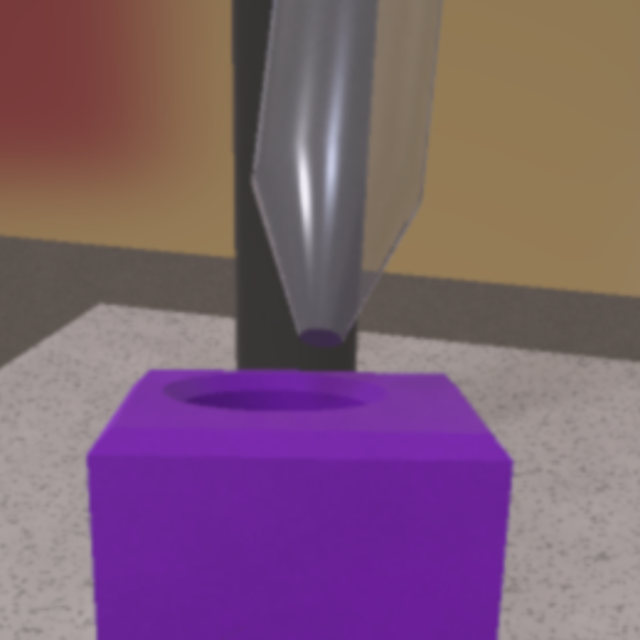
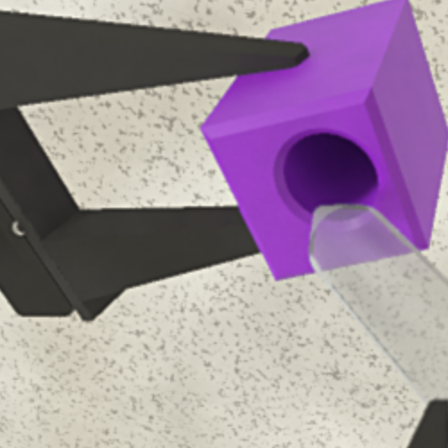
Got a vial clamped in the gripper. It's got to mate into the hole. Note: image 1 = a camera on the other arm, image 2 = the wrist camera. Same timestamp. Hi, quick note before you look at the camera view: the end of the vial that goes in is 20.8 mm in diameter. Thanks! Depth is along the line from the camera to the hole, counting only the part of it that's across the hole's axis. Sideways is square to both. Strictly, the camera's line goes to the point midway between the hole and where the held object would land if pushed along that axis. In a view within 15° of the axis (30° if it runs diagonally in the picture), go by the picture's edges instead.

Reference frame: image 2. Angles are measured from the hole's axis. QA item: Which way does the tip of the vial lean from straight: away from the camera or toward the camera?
The tip leans 17° away from the camera.
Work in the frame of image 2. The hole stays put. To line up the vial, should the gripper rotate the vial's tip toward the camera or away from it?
Rotate the tip 17° toward the camera.
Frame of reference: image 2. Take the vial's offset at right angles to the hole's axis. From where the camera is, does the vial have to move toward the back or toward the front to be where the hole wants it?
front
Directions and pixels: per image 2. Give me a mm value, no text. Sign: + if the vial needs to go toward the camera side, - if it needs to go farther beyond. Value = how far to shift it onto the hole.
6
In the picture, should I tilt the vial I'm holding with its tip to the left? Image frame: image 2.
No
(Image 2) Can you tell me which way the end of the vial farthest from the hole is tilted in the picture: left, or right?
Right
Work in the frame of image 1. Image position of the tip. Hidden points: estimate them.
[321, 337]
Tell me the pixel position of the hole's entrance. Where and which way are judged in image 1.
[275, 390]
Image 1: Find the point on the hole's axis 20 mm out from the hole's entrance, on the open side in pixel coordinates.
[276, 216]
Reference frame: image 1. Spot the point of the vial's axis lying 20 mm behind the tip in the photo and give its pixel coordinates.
[338, 181]
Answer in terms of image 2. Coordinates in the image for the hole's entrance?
[329, 182]
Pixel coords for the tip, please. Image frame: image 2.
[323, 215]
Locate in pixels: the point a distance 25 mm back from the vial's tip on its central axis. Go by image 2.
[362, 257]
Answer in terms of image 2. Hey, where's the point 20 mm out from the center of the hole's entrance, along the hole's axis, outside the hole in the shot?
[314, 220]
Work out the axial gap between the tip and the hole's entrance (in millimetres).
7
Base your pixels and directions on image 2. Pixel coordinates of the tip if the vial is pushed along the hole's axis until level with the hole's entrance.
[328, 203]
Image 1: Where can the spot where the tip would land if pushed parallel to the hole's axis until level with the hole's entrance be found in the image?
[319, 394]
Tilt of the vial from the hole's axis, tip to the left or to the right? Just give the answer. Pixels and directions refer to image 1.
Left
